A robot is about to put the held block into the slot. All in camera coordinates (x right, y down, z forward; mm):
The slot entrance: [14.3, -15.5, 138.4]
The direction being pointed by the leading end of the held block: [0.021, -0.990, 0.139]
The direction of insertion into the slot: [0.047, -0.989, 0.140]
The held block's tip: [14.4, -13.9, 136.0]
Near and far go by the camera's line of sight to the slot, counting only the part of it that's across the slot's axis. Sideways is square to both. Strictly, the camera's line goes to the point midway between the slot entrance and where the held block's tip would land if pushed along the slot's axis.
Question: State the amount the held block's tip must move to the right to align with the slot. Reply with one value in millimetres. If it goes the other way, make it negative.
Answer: -0.4

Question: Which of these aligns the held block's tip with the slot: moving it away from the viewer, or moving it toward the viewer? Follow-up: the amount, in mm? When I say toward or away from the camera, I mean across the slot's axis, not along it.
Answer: 2.2 mm away

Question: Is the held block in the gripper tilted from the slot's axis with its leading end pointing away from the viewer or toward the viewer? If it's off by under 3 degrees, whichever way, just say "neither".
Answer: neither

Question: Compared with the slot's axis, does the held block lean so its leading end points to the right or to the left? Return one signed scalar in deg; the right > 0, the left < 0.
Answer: -1
